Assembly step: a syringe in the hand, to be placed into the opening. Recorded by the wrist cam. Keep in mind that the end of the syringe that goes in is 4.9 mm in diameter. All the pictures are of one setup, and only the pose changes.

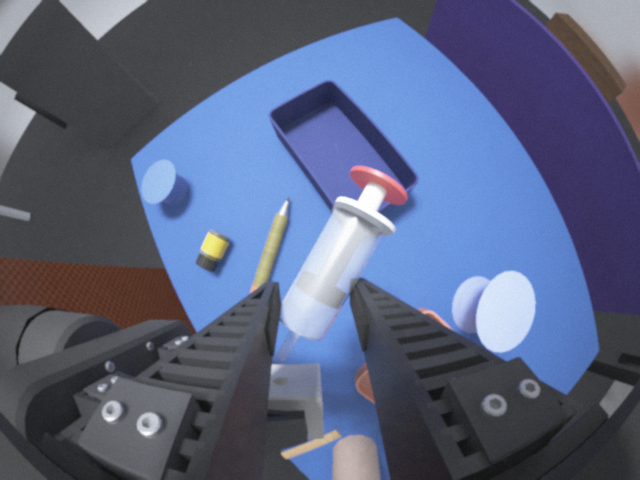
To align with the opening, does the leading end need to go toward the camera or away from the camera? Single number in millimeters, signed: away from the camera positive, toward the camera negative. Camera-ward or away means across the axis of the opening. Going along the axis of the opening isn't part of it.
-1.5
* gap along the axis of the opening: 9.7 mm

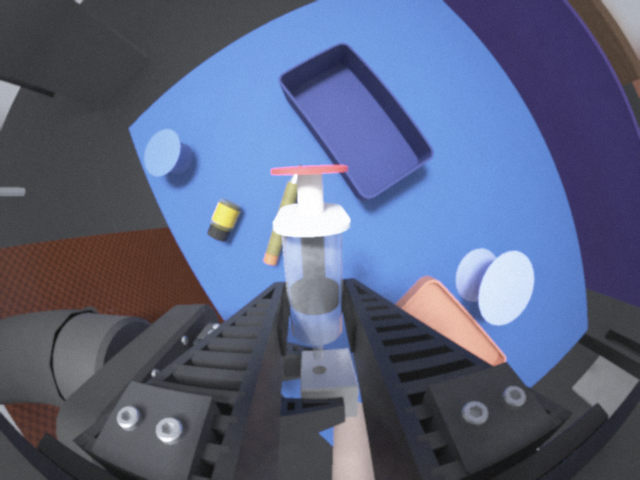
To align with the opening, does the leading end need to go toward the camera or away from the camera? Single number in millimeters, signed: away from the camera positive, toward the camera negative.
1.6
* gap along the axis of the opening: 8.7 mm

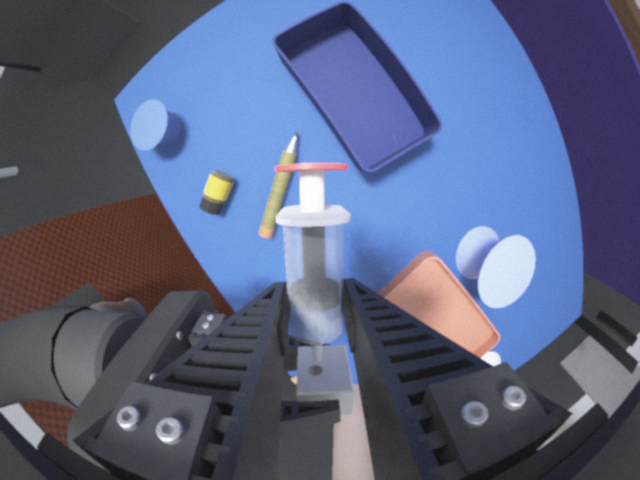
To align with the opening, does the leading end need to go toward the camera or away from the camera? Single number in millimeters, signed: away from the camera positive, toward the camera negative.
2.0
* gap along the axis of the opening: 9.1 mm

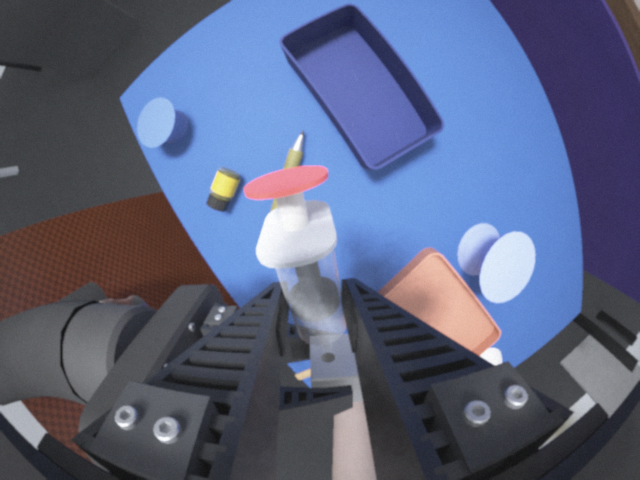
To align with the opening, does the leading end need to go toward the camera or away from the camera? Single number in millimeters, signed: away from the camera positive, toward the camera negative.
0.2
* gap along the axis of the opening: 6.3 mm

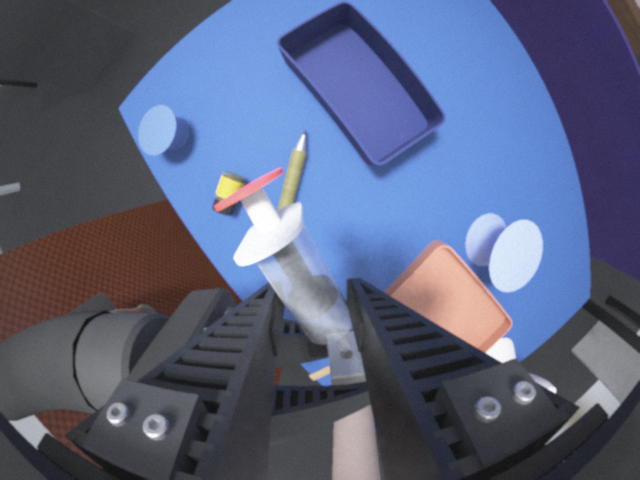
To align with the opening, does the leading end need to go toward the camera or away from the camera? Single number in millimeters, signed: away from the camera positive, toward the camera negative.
3.7
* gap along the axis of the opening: 7.4 mm

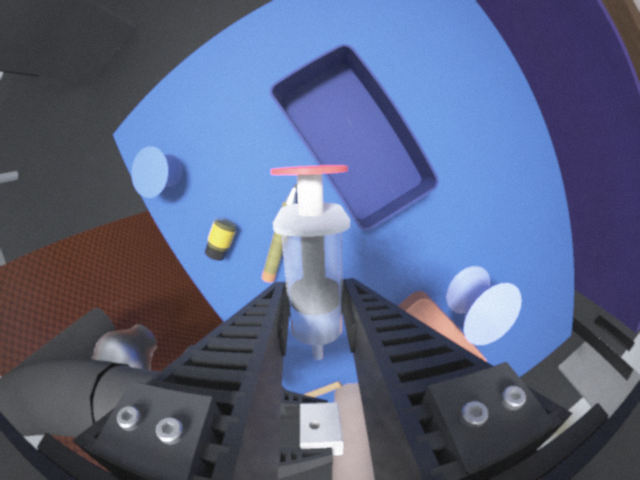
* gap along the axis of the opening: 62.5 mm

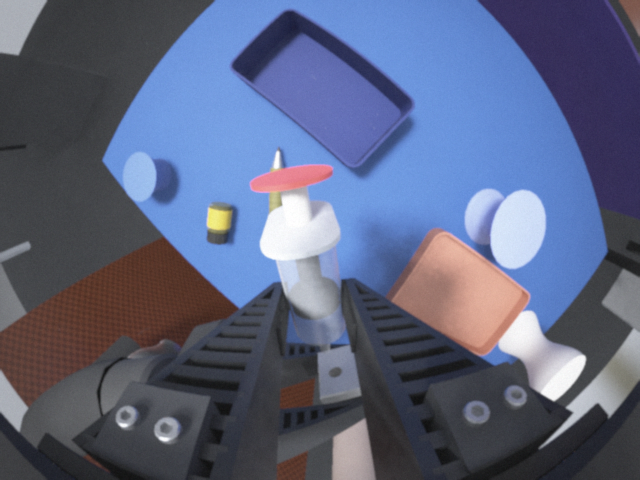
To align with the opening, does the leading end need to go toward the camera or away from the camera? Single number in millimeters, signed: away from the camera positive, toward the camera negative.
-1.8
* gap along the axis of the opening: 14.1 mm

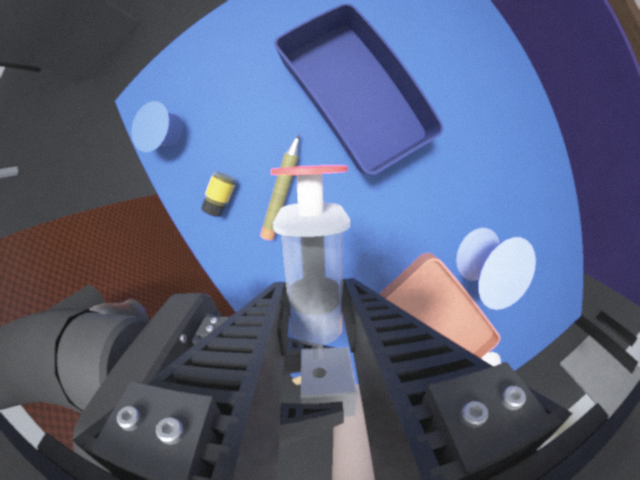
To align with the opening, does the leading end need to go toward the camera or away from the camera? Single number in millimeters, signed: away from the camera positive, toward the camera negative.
0.0
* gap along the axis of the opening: 10.9 mm
